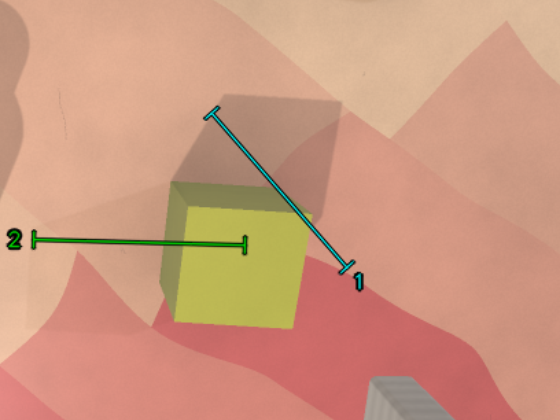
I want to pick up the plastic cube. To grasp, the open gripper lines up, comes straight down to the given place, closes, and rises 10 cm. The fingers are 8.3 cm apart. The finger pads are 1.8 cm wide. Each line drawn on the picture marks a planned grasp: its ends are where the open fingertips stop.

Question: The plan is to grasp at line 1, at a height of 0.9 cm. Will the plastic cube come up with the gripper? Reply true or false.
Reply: false
